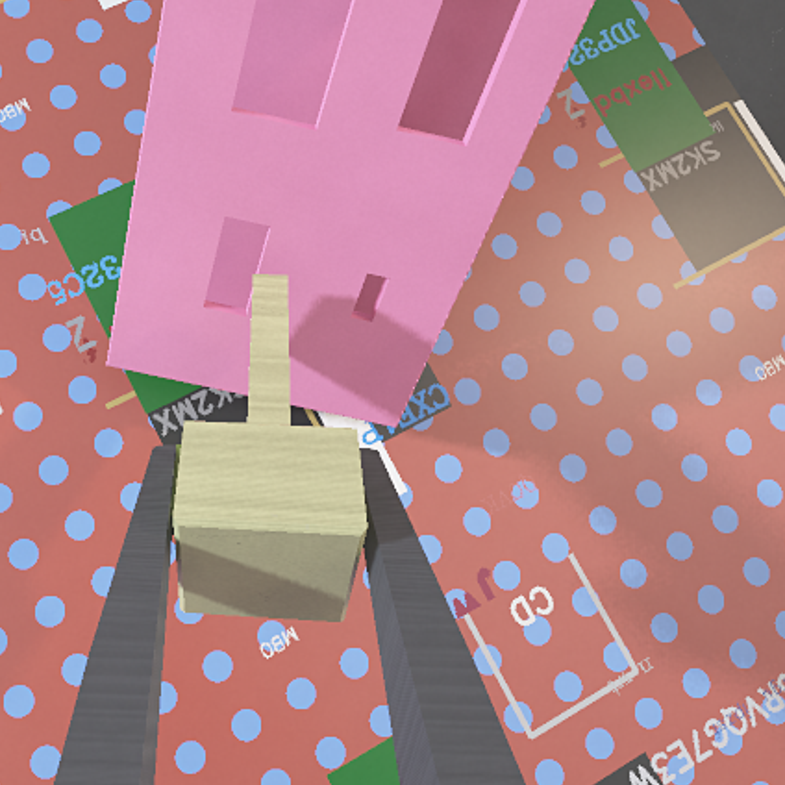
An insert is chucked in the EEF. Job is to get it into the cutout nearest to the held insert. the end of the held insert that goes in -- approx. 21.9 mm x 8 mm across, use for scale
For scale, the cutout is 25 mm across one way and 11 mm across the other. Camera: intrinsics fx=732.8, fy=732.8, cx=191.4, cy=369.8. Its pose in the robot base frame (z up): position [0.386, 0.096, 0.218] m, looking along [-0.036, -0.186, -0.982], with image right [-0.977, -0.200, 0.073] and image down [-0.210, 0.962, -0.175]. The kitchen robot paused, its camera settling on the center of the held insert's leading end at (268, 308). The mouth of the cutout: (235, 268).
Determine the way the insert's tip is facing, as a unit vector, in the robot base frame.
[0.04, -0.82, -0.57]
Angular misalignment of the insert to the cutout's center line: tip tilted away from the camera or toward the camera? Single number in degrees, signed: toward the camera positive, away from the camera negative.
10
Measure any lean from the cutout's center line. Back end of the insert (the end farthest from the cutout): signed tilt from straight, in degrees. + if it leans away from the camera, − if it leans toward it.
10°
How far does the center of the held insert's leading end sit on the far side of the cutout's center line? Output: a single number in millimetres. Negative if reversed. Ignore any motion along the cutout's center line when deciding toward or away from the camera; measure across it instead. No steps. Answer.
8
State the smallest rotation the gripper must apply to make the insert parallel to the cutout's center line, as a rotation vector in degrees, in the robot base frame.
[10, 2, -2]
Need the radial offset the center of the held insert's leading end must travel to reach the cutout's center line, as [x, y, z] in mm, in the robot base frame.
[9.7, -4.3, 4.4]
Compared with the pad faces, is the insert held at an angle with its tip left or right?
Right
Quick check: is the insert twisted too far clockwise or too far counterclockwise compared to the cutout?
counterclockwise
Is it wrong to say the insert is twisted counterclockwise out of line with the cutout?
No
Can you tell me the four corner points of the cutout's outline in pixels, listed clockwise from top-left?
(224, 216), (271, 226), (245, 316), (203, 307)
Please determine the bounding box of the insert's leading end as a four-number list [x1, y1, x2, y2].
[254, 274, 283, 339]
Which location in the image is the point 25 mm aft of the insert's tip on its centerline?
(267, 382)
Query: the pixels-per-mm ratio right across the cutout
4.1
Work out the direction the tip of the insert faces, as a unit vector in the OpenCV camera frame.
[0.08, -0.70, 0.71]
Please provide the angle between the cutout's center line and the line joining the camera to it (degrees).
26
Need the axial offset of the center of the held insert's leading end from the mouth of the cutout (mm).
5
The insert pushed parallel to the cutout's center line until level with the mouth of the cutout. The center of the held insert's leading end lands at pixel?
(268, 298)
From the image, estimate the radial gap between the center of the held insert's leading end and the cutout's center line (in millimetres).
11
